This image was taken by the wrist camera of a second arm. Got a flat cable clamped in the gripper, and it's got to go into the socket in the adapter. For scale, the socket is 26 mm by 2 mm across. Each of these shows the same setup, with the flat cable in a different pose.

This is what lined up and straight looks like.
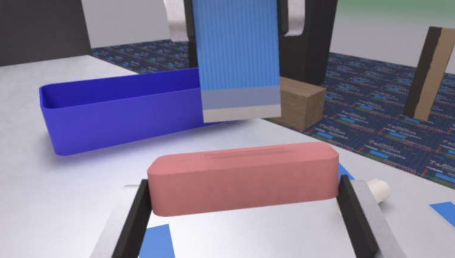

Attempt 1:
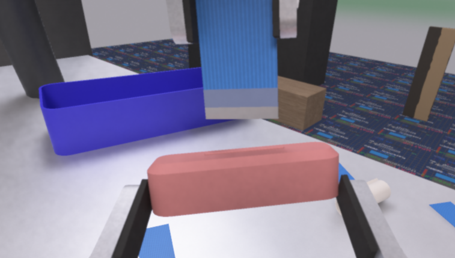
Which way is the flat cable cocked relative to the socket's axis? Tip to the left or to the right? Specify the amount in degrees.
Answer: left, 1°
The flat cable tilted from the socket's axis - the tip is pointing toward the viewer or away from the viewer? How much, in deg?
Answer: away, 4°
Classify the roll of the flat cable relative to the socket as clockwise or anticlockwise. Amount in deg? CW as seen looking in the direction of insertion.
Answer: clockwise, 18°
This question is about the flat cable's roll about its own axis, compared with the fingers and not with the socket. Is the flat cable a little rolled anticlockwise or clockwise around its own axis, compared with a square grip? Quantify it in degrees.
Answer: clockwise, 4°
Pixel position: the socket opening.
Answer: (245, 150)
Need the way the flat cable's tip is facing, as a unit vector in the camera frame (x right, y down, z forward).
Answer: [0.05, 0.96, 0.28]

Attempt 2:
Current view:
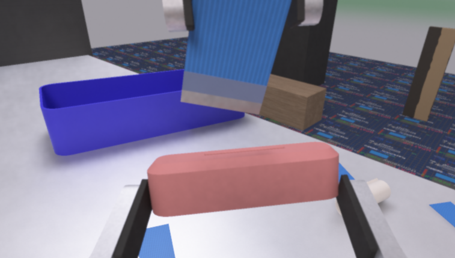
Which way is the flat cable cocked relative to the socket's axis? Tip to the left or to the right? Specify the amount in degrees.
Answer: left, 15°
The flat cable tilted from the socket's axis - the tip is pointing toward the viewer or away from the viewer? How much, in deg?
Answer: away, 23°
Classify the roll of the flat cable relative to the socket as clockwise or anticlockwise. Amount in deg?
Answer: 0°
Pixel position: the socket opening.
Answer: (245, 150)
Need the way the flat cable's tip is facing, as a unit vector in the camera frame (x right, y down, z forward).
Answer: [-0.23, 0.80, 0.55]

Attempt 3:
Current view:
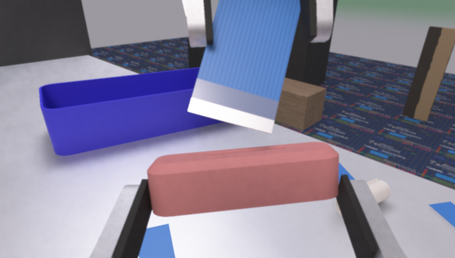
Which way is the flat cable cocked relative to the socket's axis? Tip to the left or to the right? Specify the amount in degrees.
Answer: left, 18°
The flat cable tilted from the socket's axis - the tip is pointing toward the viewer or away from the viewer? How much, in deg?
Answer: toward, 21°
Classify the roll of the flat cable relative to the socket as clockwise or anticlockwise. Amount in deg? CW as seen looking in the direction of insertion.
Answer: 0°
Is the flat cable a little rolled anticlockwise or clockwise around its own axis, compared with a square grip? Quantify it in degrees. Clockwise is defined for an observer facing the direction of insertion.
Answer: anticlockwise, 3°
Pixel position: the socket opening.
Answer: (245, 150)
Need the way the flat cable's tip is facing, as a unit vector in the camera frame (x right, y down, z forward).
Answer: [-0.24, 0.96, -0.15]

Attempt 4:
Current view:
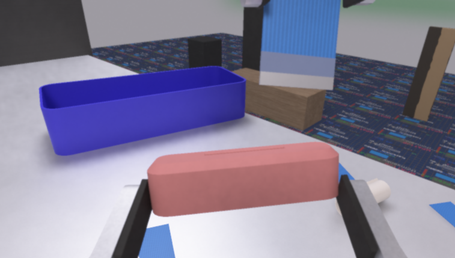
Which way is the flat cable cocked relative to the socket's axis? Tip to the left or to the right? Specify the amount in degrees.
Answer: left, 6°
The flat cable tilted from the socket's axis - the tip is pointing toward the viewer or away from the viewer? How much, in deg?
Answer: toward, 6°
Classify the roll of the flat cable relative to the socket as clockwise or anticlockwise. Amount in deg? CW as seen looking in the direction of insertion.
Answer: anticlockwise, 7°
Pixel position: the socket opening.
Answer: (245, 150)
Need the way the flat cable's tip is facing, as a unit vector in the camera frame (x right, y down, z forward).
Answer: [-0.06, 0.99, 0.13]

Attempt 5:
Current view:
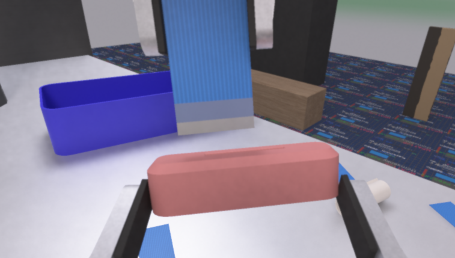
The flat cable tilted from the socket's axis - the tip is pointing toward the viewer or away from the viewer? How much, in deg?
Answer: away, 1°
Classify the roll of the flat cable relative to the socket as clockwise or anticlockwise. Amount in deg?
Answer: anticlockwise, 4°
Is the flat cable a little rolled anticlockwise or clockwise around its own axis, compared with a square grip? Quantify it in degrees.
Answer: anticlockwise, 11°
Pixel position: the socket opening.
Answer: (245, 150)
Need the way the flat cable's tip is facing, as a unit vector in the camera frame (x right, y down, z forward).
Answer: [0.06, 0.97, 0.24]
